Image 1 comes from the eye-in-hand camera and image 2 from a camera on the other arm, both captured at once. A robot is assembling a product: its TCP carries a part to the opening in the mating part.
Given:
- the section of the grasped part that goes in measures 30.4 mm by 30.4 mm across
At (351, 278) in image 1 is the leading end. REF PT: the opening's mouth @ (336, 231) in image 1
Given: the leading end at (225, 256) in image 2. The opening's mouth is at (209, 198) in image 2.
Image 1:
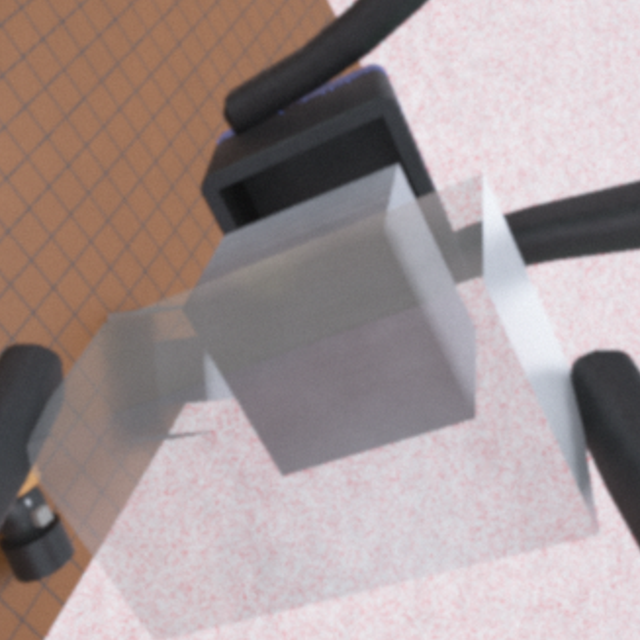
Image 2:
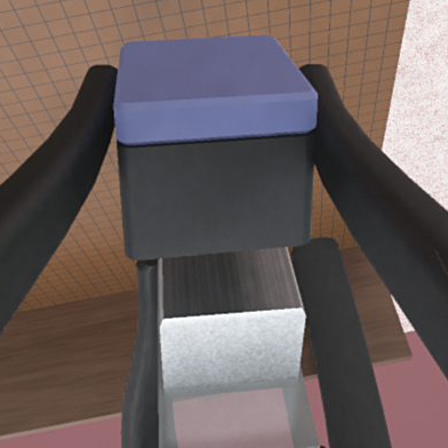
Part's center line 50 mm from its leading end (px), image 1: (298, 474)
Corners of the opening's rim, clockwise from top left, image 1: (217, 190), (383, 114), (451, 271), (293, 336)
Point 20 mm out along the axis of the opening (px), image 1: (338, 275)
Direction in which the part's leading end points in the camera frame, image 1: [0.18, -0.46, 0.87]
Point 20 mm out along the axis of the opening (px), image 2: (211, 272)
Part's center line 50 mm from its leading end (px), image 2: (222, 387)
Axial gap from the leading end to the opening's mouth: 15.1 mm
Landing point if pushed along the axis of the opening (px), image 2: (224, 200)
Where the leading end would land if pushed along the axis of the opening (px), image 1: (348, 245)
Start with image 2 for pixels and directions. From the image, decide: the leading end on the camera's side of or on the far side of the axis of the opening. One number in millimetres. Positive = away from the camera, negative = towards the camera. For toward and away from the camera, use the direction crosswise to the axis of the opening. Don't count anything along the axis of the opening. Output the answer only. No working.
-0.5
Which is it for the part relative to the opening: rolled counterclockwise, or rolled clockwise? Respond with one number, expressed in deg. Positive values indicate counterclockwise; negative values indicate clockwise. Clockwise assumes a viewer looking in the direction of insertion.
1.5
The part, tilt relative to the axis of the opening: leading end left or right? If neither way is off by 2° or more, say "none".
none
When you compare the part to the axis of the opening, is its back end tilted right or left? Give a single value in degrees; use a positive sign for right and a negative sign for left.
-0.9
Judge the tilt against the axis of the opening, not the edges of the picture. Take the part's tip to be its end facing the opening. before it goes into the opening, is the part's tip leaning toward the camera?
yes
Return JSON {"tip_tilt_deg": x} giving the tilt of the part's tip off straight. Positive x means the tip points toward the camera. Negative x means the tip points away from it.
{"tip_tilt_deg": 9.7}
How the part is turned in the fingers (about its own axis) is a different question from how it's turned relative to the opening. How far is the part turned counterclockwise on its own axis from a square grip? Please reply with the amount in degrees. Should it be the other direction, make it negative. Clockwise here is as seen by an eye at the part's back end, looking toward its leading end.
27.0
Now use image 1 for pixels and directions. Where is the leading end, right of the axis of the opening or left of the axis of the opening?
Right
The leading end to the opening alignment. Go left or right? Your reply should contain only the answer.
Left
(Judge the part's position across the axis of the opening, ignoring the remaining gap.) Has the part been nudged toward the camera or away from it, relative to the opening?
Away from it
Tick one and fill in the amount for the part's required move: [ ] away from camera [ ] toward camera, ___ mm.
Toward camera, 2.7 mm
